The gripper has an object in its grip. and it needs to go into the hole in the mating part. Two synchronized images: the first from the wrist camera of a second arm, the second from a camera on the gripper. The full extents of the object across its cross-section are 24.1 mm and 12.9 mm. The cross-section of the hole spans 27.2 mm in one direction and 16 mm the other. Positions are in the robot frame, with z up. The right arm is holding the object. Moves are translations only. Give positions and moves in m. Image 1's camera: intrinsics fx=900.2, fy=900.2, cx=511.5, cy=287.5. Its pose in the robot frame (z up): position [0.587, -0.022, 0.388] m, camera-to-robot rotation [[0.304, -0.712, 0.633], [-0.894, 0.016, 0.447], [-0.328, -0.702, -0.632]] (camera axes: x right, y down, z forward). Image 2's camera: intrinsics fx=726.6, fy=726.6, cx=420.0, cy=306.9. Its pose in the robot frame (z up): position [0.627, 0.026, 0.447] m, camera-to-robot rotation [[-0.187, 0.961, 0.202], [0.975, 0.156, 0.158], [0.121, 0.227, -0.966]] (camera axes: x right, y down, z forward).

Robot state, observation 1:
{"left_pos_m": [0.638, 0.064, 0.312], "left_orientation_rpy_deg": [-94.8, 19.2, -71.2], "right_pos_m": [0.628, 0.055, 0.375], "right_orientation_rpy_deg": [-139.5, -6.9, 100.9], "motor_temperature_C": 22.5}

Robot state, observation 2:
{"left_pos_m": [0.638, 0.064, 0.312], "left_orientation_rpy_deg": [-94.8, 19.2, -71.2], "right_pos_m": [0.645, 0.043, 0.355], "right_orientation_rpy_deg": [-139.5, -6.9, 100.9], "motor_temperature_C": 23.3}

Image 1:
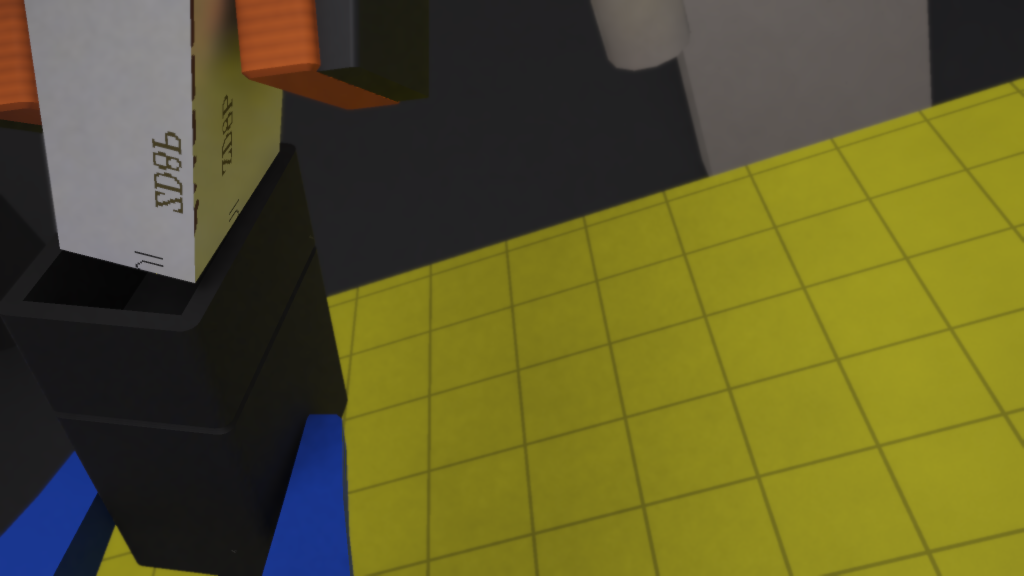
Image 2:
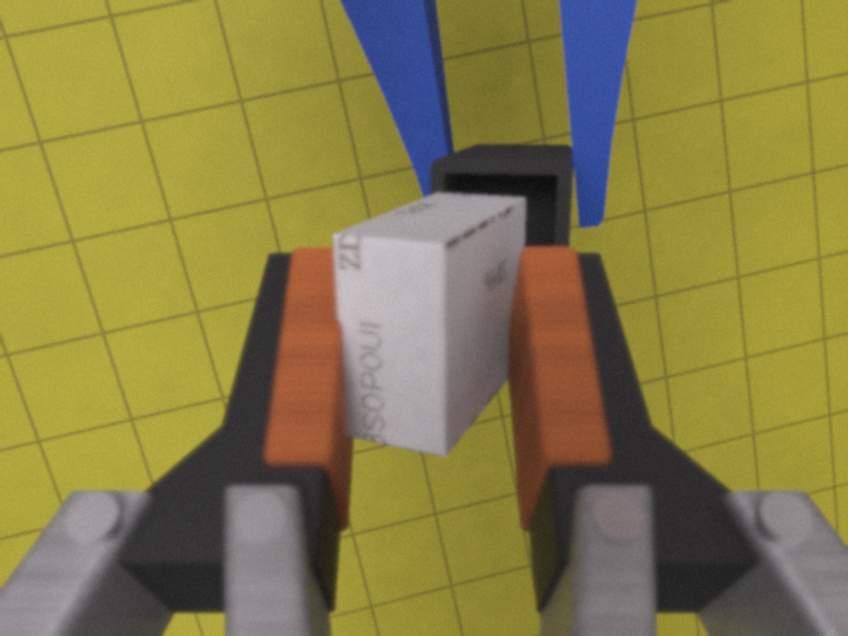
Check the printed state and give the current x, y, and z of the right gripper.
[0.645, 0.043, 0.355]

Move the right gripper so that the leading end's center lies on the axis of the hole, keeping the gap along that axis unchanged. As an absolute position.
[0.643, 0.045, 0.356]
